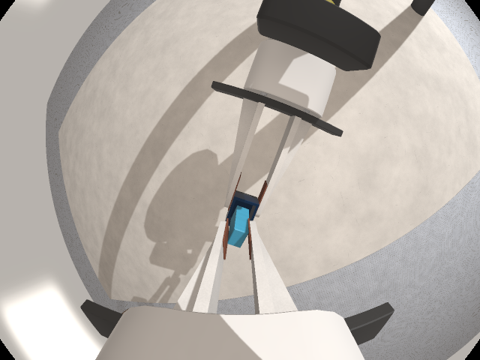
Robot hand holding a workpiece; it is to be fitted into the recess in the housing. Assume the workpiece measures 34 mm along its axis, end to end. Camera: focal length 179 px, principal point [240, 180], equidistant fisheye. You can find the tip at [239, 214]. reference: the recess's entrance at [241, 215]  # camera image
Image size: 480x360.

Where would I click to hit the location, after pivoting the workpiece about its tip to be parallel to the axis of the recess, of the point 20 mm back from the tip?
[239, 223]

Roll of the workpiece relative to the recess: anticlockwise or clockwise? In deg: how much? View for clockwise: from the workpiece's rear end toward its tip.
3° clockwise

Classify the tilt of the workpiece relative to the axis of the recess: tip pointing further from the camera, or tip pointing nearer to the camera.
nearer

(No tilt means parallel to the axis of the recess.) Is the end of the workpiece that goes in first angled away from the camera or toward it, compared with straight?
toward

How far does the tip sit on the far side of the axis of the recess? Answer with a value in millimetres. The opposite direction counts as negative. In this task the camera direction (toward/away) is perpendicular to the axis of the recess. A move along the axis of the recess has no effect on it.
-1.4

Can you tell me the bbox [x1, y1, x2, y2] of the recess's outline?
[227, 199, 255, 229]

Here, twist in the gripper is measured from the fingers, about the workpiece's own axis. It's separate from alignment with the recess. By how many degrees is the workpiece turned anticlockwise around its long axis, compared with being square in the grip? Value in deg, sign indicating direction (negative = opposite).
-22

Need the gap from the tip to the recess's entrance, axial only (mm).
1.7

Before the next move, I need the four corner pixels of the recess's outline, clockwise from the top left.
[235, 199], [255, 206], [247, 229], [227, 223]

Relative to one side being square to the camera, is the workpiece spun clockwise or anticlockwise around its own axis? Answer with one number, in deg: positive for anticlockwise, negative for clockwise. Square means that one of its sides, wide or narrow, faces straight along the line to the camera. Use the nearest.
-17
